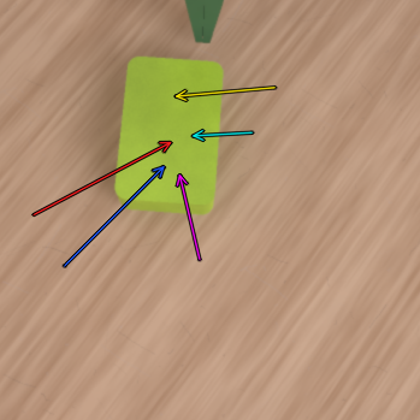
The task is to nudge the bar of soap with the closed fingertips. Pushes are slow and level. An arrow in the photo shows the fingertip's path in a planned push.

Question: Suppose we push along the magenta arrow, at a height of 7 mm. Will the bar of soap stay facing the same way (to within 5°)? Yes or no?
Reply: Yes
